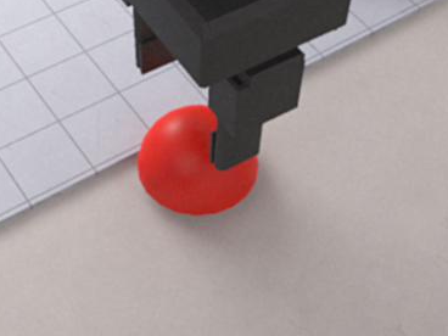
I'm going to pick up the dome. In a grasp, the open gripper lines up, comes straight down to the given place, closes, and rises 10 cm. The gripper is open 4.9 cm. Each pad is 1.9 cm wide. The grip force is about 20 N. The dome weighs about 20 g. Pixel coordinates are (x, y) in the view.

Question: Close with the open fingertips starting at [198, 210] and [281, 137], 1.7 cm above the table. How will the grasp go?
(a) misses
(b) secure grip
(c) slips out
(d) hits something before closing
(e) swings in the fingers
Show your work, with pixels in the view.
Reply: Way in: clear.
The fingers overlap it by 0.4 cm from their tips.
They meet a corner or a slope.
That's too steep for friction to hold.
Answer: c
